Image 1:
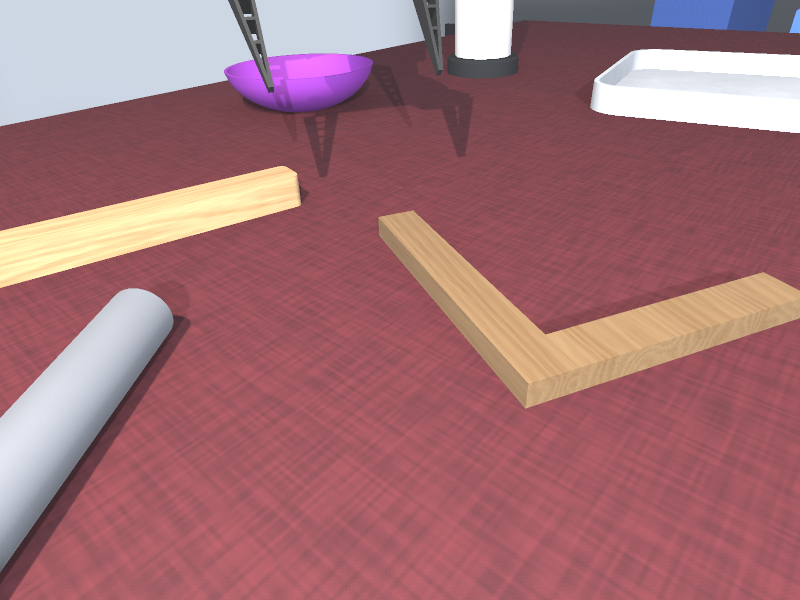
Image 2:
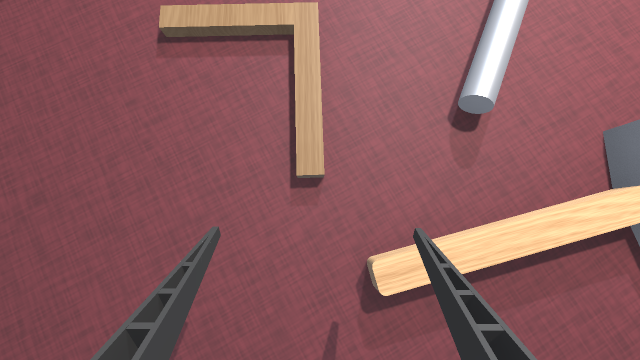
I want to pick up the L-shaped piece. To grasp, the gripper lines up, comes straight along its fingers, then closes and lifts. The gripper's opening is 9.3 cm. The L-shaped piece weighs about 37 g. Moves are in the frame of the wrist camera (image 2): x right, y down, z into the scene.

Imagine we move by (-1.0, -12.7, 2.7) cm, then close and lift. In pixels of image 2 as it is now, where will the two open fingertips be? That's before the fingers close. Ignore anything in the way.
(221, 3) and (380, 6)

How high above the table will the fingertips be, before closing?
7.0 cm

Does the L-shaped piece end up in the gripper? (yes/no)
no

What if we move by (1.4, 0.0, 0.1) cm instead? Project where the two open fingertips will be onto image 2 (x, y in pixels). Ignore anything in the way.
(250, 230) and (442, 231)

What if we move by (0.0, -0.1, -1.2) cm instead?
(208, 233) and (424, 234)

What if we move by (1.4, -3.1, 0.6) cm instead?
(252, 166) and (436, 168)

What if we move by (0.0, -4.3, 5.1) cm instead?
(249, 152) and (386, 153)

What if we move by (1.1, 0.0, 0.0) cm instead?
(242, 230) and (436, 232)

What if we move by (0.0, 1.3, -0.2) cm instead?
(218, 258) and (415, 259)

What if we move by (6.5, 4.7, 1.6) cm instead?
(352, 311) and (522, 311)
